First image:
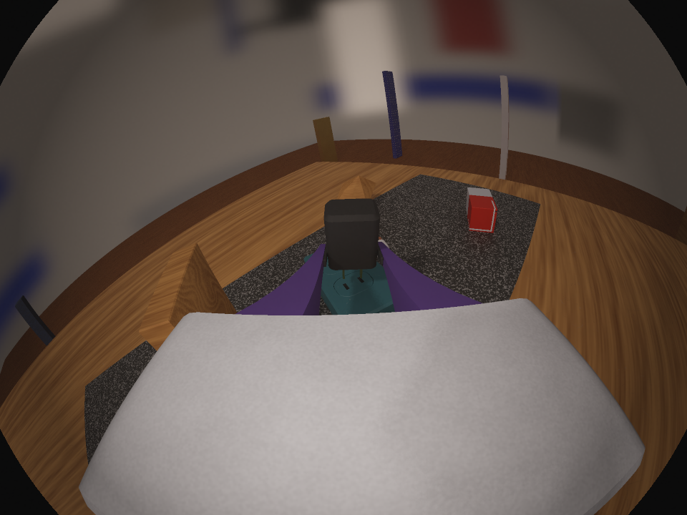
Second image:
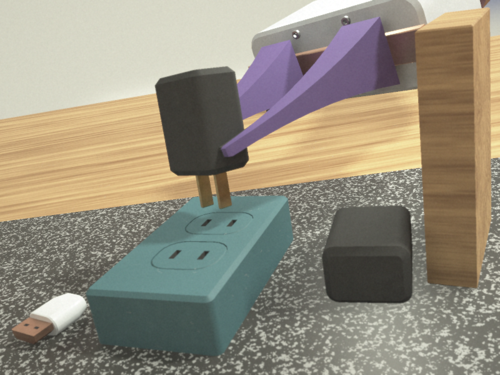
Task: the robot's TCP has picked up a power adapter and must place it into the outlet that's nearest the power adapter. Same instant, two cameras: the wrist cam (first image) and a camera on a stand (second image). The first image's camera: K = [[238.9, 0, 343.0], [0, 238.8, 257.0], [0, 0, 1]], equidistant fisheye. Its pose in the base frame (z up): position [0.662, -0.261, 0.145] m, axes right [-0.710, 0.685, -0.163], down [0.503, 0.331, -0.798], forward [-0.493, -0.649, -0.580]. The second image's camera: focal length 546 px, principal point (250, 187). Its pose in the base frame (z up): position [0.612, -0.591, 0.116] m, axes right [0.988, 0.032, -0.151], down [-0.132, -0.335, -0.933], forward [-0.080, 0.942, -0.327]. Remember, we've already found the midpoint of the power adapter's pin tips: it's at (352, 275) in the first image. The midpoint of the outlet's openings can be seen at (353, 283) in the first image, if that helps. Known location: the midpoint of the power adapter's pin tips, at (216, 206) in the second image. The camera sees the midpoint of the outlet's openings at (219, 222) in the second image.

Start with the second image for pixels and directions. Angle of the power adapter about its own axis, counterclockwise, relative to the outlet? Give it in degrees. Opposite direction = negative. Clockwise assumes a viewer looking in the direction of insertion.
-25
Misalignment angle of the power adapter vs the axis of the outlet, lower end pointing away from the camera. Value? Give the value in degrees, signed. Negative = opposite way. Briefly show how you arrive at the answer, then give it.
If it were straight, the power adapter would be seen about 70° from end-on
It's seen about 79° from end-on
Its rear end leans 79 - 70 = 9° away from the camera, so its lower end points toward the camera
So: -9
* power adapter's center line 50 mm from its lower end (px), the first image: (351, 219)
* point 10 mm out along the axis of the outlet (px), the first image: (351, 273)
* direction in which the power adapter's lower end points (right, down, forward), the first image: [0.03, 0.74, 0.68]
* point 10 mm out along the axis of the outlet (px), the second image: (215, 202)
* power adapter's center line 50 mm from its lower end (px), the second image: (196, 93)
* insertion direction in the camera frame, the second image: [0.15, 0.93, 0.33]
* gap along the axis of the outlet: 7.6 mm
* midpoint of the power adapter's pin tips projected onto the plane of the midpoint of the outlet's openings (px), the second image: (219, 222)
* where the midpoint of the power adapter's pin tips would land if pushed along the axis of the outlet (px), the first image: (353, 283)
